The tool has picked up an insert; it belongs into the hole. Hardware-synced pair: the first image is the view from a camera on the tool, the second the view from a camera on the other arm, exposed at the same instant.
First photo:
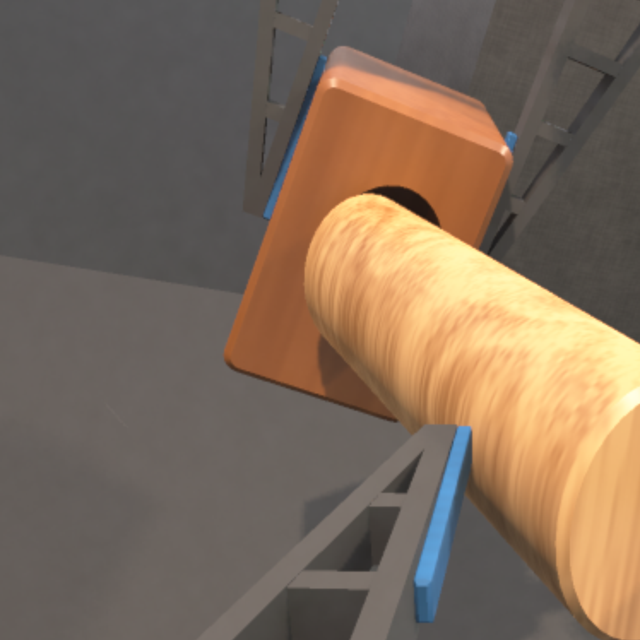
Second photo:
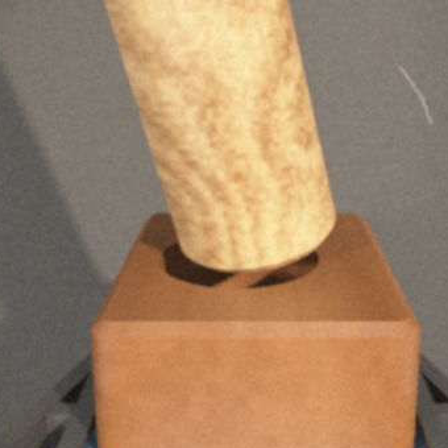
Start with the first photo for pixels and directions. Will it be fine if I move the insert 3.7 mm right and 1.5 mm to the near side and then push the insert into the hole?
Not yet. Swing the insert's back end 15.9° left and 3.4° to the far side, pivoting on its leading end. Turn it 13.6° clockwise, as seen from its back end. Then make that move, and push it straight in.
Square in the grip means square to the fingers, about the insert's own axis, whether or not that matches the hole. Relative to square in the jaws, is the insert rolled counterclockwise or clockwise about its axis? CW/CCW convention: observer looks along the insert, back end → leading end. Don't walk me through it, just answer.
clockwise
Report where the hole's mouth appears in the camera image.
(380, 262)
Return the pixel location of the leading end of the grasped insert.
(362, 273)
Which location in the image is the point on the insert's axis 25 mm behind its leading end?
(396, 301)
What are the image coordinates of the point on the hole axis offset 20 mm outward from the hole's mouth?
(380, 289)
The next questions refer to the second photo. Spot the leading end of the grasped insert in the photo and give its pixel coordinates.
(257, 232)
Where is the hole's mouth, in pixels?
(238, 257)
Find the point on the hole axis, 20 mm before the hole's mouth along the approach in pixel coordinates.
(238, 132)
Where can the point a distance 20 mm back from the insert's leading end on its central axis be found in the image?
(226, 115)
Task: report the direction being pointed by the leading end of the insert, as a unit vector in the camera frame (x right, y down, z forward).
[0.24, 0.86, 0.45]
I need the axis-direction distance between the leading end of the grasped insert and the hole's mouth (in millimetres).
3.5
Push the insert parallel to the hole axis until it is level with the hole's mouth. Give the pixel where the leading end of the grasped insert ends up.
(257, 252)
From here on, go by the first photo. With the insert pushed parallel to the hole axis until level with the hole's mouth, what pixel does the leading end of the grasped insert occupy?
(362, 268)
